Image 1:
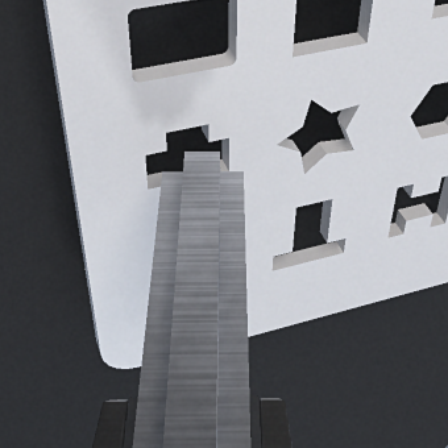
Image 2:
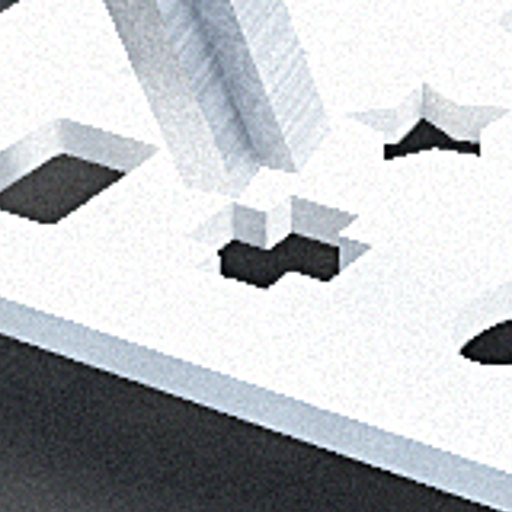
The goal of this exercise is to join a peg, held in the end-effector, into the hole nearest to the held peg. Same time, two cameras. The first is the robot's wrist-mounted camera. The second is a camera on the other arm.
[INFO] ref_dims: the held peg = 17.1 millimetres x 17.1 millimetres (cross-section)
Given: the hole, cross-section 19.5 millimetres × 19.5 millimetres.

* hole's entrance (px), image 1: (188, 163)
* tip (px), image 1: (203, 185)
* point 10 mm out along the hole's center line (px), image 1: (202, 190)
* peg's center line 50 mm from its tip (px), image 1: (196, 353)
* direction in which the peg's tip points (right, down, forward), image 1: [-0.01, -0.62, 0.78]
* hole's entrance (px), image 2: (278, 241)
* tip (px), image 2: (251, 138)
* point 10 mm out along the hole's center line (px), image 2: (275, 159)
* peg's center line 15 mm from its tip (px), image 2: (207, 30)
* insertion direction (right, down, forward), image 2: [0.01, 0.73, 0.68]
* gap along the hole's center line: 12 mm
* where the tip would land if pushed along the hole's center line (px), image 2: (255, 235)
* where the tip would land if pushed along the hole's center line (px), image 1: (186, 153)
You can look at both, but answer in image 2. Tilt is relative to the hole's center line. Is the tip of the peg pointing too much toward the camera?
No
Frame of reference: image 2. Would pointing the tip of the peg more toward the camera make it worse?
No
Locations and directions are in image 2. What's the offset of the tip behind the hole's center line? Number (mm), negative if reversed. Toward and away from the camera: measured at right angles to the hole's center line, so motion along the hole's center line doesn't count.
+1
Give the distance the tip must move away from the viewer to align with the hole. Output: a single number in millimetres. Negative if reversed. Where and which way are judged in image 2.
-1
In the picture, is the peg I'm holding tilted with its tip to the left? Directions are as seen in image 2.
No
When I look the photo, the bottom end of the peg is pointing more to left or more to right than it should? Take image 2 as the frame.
right
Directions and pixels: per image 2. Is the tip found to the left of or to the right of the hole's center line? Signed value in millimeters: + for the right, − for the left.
-3
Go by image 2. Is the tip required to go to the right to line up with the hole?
yes
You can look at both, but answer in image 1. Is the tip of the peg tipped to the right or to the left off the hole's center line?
right
